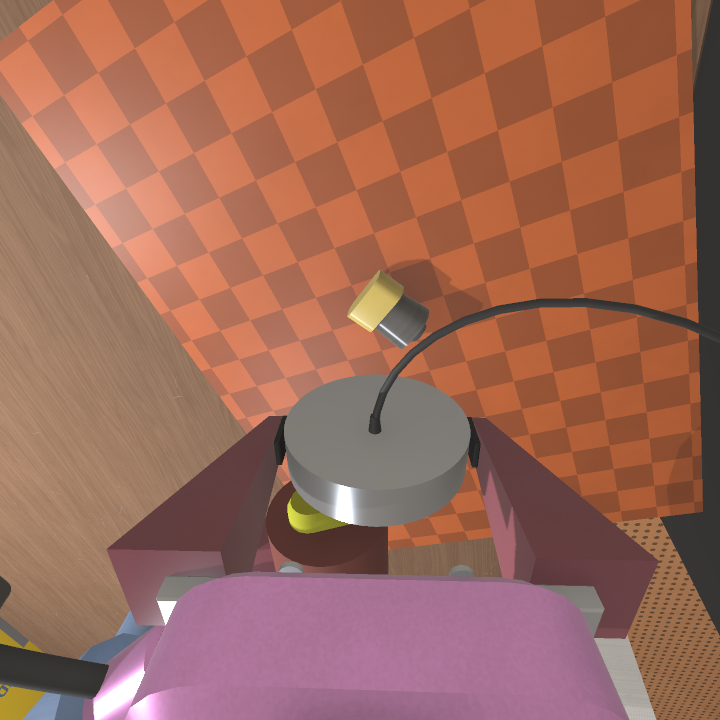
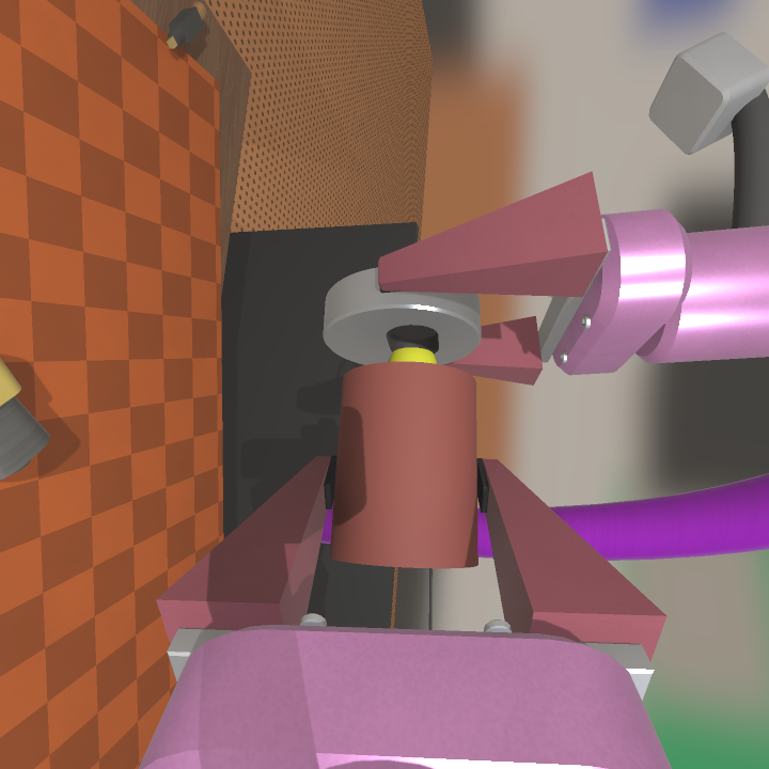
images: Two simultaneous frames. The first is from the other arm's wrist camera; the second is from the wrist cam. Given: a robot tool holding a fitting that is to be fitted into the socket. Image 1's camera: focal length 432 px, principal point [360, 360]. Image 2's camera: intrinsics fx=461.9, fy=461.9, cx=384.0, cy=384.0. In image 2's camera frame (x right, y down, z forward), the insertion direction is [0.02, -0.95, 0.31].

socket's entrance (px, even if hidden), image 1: [374, 466]
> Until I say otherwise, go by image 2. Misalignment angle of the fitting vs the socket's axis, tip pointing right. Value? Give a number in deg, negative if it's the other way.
+1
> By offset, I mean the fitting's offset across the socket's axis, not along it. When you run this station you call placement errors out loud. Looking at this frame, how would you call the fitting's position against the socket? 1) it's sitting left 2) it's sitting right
1
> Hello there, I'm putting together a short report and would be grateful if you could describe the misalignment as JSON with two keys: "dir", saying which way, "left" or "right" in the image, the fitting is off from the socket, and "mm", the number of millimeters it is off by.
{"dir": "left", "mm": 1}
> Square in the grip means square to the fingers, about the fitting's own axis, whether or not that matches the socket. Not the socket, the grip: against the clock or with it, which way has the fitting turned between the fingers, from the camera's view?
with
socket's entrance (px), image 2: [413, 342]
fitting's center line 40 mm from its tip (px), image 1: [333, 563]
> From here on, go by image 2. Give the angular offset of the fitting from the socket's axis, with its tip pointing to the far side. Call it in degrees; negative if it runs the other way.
-2
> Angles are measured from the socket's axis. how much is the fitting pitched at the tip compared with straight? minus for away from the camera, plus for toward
+2°
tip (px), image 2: [409, 360]
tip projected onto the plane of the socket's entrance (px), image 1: [323, 465]
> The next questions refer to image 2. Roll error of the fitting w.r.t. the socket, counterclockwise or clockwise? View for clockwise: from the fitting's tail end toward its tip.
clockwise
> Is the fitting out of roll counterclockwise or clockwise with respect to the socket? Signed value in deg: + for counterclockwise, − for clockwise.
-16
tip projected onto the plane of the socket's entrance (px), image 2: [409, 322]
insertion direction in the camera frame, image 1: [-0.02, -0.88, -0.48]
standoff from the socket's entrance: 15 mm
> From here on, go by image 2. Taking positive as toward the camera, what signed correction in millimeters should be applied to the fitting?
-18 mm
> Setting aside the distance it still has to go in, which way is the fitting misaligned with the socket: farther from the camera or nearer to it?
Nearer
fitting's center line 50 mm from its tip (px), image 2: [405, 506]
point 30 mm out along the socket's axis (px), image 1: [374, 525]
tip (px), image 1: [325, 495]
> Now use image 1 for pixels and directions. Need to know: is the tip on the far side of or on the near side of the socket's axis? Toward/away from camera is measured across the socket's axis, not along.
far side
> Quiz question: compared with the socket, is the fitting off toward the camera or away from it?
Away from it
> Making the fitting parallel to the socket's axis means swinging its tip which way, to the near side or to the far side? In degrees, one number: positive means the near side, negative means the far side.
-1
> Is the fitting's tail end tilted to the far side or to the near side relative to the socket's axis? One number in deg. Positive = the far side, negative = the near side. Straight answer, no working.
+1
